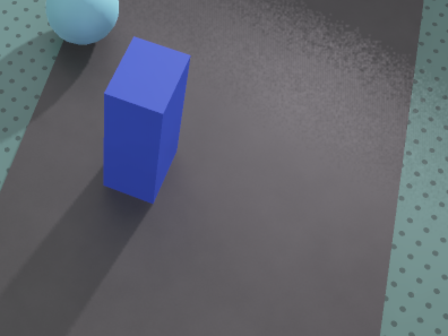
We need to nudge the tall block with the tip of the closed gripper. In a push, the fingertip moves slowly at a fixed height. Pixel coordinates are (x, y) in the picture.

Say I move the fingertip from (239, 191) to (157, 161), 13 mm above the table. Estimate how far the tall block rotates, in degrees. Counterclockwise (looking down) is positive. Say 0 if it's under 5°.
0

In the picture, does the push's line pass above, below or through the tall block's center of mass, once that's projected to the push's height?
Through it

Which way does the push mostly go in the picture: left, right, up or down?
left
